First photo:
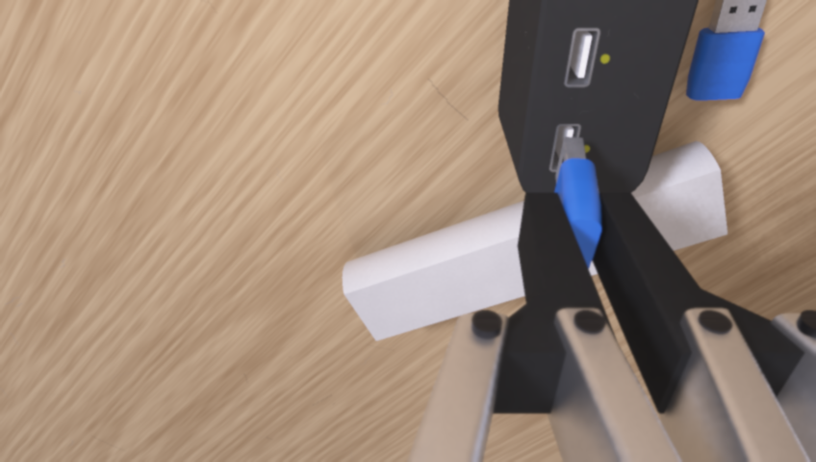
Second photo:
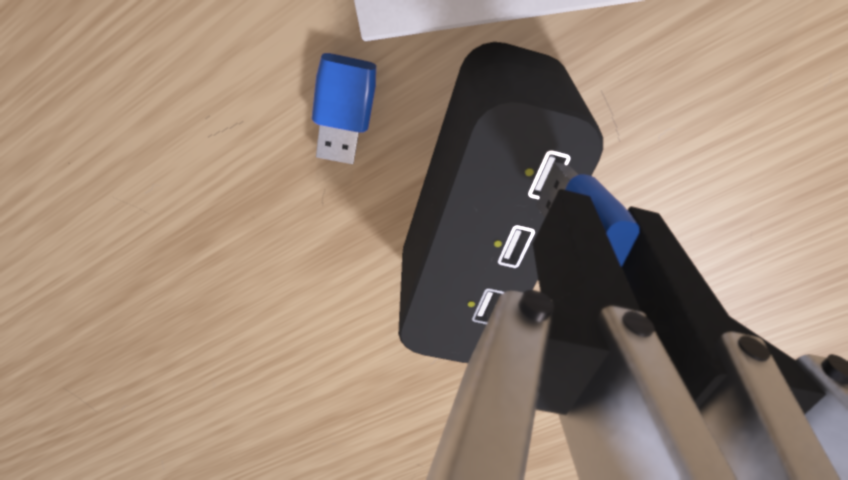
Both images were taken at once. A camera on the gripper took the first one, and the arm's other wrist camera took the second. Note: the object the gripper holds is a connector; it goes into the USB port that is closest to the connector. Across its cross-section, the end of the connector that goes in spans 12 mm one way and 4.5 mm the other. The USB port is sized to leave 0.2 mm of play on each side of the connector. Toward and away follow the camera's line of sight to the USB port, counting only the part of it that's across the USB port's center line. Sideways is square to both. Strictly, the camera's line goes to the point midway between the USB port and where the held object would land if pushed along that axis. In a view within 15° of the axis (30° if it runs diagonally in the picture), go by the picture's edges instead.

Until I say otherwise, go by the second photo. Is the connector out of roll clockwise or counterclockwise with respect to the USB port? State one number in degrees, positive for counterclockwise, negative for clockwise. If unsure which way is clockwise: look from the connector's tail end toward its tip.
0
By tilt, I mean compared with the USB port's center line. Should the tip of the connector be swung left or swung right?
It should be swung right.
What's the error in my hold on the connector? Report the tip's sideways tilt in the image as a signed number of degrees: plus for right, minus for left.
-11°
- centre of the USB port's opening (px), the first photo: [564, 148]
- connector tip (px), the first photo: [569, 157]
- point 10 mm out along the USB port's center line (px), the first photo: [574, 168]
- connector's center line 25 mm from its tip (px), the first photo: [575, 225]
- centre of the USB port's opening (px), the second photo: [548, 176]
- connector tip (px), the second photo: [552, 185]
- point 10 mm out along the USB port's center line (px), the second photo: [556, 197]
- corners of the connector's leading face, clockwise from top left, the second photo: [552, 161], [569, 164], [551, 208], [535, 205]
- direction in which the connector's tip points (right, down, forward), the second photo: [-0.18, -0.52, 0.84]
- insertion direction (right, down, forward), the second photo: [0.00, -0.59, 0.81]
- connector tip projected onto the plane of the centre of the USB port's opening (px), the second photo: [548, 176]
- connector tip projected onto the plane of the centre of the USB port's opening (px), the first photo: [564, 148]
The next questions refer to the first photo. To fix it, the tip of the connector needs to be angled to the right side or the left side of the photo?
It needs to be angled to the left side.
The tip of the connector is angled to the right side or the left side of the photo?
It is angled to the right side.
